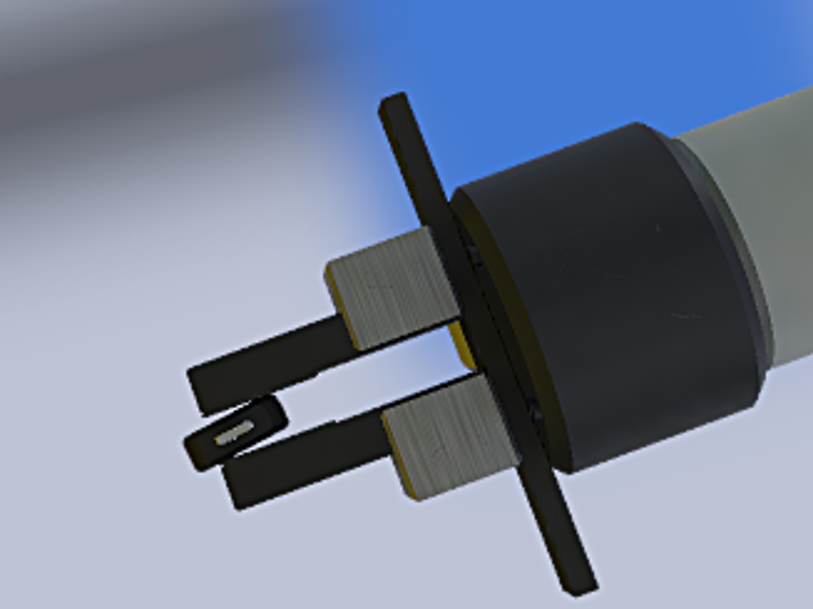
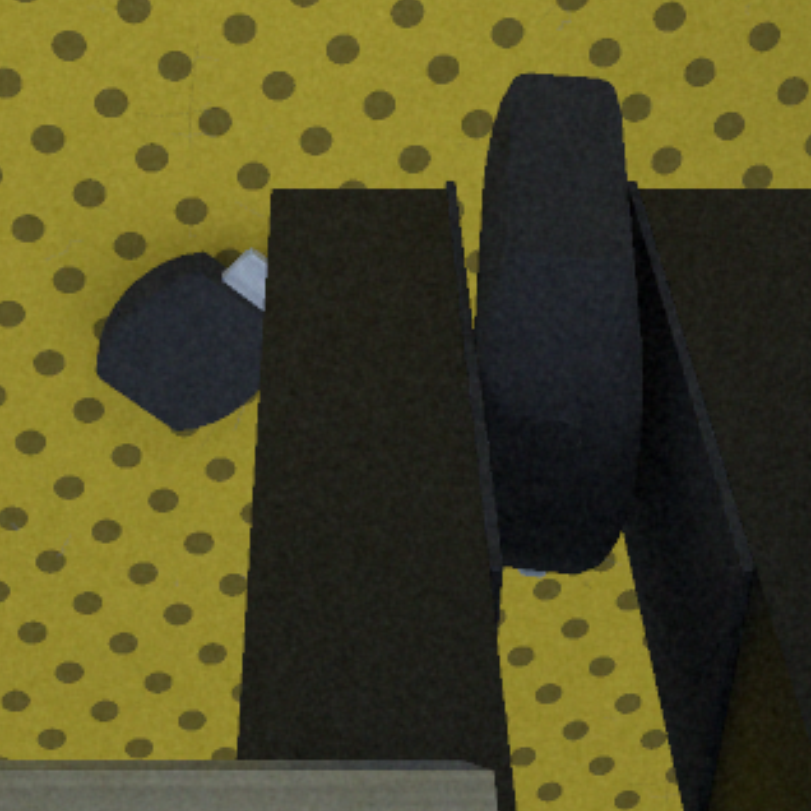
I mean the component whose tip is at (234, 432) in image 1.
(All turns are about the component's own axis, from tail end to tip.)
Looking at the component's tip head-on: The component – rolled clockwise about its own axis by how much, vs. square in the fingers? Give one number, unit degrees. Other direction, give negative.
-8

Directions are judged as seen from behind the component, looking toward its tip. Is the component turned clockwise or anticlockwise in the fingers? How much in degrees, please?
8° clockwise

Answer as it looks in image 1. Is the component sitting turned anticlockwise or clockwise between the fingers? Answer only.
anticlockwise

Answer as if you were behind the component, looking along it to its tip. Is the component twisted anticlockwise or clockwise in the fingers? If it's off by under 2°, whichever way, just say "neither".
clockwise
